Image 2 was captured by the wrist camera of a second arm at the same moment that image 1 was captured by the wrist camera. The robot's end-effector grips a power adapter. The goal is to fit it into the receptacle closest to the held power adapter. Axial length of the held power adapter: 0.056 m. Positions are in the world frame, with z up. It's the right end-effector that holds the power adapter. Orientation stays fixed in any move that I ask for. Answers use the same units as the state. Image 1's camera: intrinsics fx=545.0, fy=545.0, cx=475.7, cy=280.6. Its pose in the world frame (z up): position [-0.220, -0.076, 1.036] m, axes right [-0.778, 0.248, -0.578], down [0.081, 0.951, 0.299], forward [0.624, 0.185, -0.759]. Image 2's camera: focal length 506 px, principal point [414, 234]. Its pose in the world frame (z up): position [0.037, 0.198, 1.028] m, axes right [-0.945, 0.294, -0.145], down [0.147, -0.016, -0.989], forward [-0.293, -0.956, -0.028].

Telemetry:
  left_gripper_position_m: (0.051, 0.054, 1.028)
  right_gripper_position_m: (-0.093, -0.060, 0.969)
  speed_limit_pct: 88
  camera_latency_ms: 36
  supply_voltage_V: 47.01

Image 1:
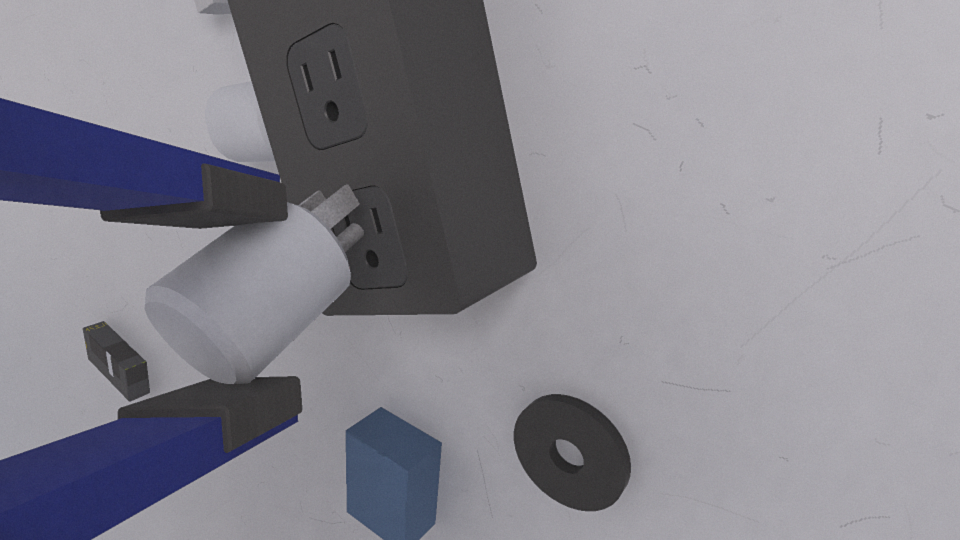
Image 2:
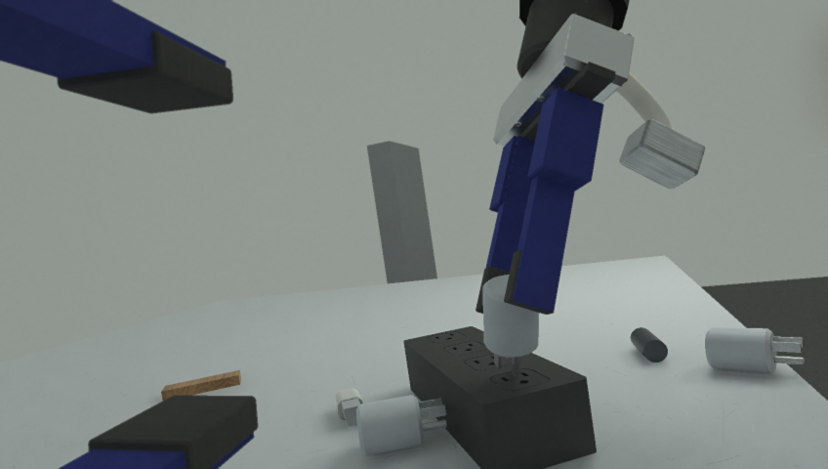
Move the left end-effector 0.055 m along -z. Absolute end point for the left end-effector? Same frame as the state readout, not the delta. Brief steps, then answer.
Now at (0.051, 0.054, 1.028)
Move by (0.000, 0.000, -0.055)
x: 0.051 + 0.000 = 0.051
y: 0.054 + 0.000 = 0.054
z: 1.028 - 0.055 = 0.973
Answer: (0.051, 0.054, 0.973)
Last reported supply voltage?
47.01 V
